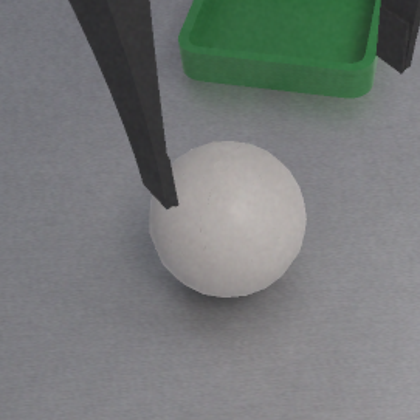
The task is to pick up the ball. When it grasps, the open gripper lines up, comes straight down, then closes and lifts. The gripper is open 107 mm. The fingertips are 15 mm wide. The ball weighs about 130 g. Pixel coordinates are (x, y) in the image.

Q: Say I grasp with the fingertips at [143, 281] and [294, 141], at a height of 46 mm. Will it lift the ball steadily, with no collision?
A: Yes
